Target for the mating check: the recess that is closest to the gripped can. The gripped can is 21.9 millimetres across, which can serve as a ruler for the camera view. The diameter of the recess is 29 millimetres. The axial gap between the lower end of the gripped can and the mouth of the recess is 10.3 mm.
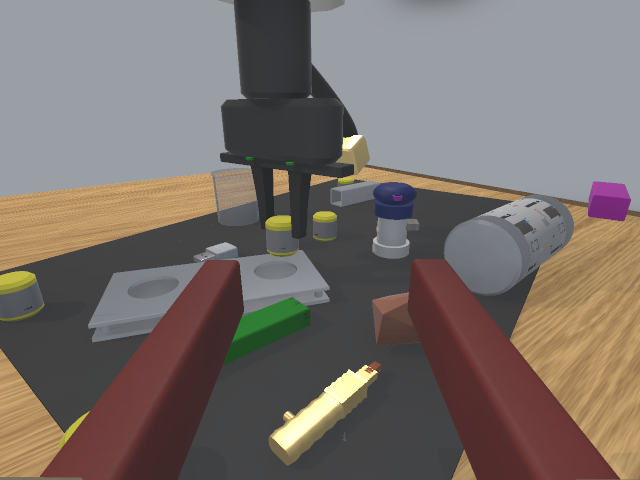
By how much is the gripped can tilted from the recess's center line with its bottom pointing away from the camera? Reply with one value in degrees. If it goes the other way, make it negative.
0
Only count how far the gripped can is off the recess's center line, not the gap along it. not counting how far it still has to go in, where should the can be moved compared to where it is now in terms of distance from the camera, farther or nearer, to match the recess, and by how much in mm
nearer, 6.2 mm
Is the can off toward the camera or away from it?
away
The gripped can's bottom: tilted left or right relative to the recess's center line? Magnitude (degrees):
0°
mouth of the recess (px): (275, 269)
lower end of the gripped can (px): (283, 251)
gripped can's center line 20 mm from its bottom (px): (282, 223)
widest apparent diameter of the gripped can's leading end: 26 px
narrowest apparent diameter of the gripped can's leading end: 10 px
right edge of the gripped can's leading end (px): (296, 251)
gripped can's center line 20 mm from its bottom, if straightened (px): (282, 223)
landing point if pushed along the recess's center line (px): (283, 265)
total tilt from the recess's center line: 1°
